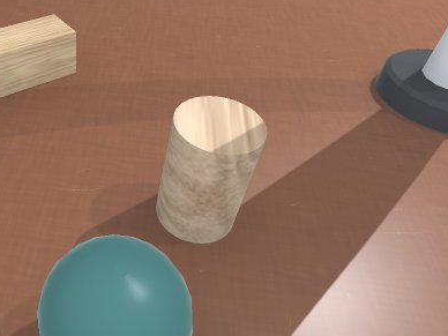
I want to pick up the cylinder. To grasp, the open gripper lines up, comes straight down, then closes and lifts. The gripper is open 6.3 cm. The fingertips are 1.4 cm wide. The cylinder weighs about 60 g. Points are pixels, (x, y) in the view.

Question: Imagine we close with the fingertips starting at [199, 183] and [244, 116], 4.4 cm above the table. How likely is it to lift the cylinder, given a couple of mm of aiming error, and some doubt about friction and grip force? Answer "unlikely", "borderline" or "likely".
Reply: borderline
